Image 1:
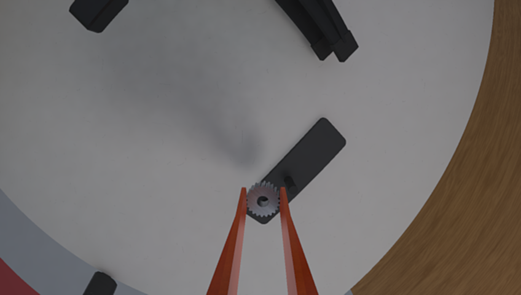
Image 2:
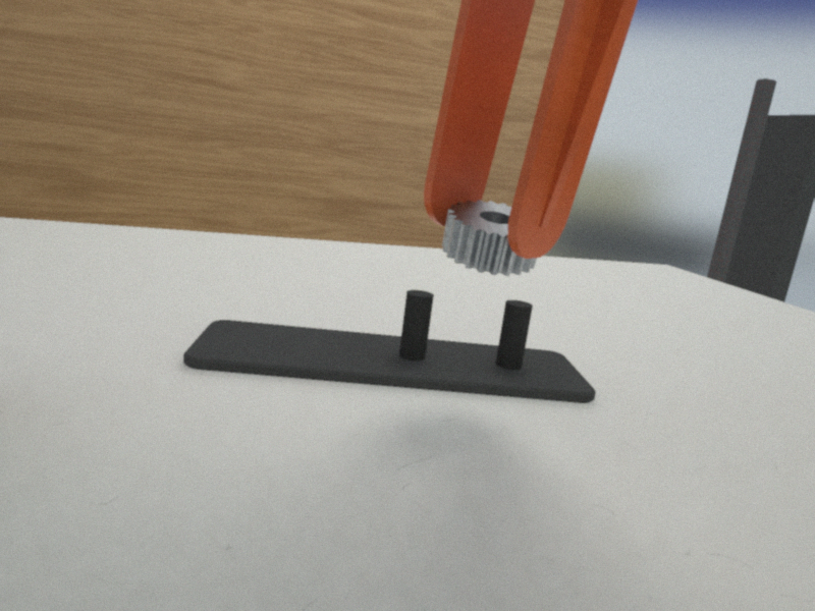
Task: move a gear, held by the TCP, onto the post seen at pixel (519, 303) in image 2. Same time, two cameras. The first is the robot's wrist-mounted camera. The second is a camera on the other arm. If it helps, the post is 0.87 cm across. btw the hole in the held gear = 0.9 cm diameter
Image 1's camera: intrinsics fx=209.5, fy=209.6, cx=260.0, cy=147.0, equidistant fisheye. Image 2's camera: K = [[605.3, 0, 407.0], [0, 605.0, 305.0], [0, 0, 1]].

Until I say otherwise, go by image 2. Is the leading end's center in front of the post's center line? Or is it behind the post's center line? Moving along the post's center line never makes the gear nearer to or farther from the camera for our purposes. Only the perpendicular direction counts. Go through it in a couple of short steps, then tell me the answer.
Image 2: leading end at (488, 254), post at (519, 303)
Image 1: leading end at (263, 196), post at (268, 213)
Let g be the gap along the axis, d the offset away from image 2's camera, and s the offset to the right in image 2
s ≈ -11.1 mm
In image 2 it looks 11.7 mm out along the axis: 0.97 g + 0.22 d + 0.01 s = 11.7
In image 1 it looks -14.2 mm out along the axis: 0.6 g + 0.75 d + 0.3 s = -14.2
Solving: g = 18.9 mm, d = -29.6 mm
Answer: In front

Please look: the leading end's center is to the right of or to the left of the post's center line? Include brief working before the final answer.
Leading end at (488, 254), post at (519, 303)
Gap along the axis ≈ 18.9 mm
Pushed straight on, it lands at (478, 321)
Its miss has a component of 37.5 px to the left
Scale that way ≈ 3.38 px/mm
Offset = 37.5 / 3.38 = 11.1 mm
Answer: Left

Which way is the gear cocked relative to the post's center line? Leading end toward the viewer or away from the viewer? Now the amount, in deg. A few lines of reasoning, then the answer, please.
If it were straight, the gear would be seen about 81° from end-on
It's seen about 67° from end-on
Its rear end leans 81 - 67 = 14° toward the viewer, so its leading end points away from the viewer
Answer: 14° away

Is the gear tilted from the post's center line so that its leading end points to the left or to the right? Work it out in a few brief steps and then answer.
Leading end at (488, 254)
10 mm back along its center line: (496, 219)
If it were straight, that would be at (494, 217)
The difference has a component of 2.6 px to the right
At about 3.82 px/mm, that's 2.6 / 3.82 = 0.7 mm
Its rear end leans asin(0.7 / 10) = 4° that way, so its leading end points to the left
Answer: Left

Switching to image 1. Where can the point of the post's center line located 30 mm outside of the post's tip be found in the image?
(273, 234)

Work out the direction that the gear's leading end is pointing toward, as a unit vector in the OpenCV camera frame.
[0.09, -0.14, 0.99]

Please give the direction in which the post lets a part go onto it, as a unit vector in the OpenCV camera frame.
[-0.10, -0.30, 0.95]

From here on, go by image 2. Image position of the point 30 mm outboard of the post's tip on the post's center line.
(535, 210)

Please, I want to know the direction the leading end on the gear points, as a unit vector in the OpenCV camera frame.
[-0.14, 0.87, 0.48]

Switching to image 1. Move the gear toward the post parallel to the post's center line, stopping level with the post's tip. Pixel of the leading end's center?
(261, 185)

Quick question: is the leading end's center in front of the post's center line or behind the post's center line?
In front

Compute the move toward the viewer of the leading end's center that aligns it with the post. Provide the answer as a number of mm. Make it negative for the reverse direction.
-31.7

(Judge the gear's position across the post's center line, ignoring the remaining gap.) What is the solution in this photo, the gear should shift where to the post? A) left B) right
B

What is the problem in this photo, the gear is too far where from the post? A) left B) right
A

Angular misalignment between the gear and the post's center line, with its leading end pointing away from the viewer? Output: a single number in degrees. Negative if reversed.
11
